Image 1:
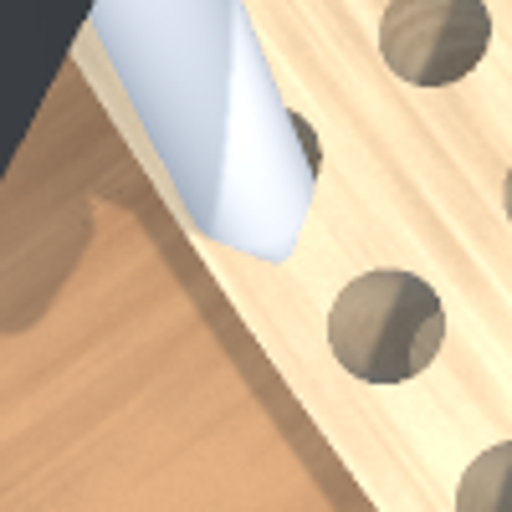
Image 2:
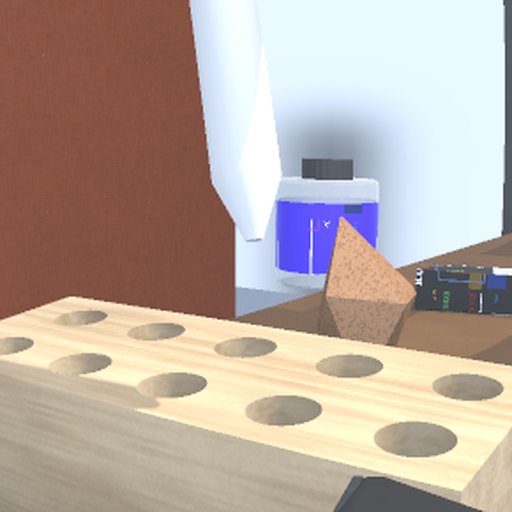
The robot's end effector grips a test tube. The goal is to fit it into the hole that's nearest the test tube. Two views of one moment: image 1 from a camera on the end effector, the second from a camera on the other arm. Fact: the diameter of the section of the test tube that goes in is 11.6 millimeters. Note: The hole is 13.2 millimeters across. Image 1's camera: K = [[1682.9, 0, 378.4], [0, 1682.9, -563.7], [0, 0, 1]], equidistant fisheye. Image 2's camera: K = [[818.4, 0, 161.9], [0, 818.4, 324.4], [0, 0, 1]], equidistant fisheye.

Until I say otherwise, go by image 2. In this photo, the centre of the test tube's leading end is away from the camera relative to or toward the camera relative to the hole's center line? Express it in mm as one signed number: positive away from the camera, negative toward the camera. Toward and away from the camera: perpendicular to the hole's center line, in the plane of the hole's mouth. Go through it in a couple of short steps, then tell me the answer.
Image 2: tip at (254, 240), hole at (283, 409)
Image 1: tip at (278, 250), hole at (385, 326)
Let g be the gap along the axis, d the offset away from image 2's camera, and s the offset to the right in image 2
s ≈ -3.8 mm
In image 2 it looks 27.5 mm out along the axis: 0.92 g + 0.39 d + 0.01 s = 27.5
In image 1 it looks -2.8 mm across the axis (down is positive): -1.0 d - 0.04 s = -2.8
Solving: g = 28.7 mm, d = 3.0 mm
So: 3.0

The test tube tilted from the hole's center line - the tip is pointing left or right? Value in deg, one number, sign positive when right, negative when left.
4

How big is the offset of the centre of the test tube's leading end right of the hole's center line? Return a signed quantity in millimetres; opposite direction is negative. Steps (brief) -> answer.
Tip at (254, 240), hole at (283, 409)
Gap along the axis ≈ 28.7 mm
Pushed straight in, it lands at (260, 403)
Its miss has a component of 22.3 px left
Scale that way ≈ 5.84 px/mm
Offset = 22.3 / 5.84 = 3.8 mm
So: -3.8

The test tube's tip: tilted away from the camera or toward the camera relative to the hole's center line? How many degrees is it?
21 deg toward
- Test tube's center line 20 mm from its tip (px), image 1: (223, 134)
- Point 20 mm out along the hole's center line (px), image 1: (330, 303)
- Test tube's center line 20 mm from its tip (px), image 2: (239, 124)
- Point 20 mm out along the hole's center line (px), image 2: (280, 295)
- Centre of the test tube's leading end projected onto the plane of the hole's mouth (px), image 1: (363, 290)
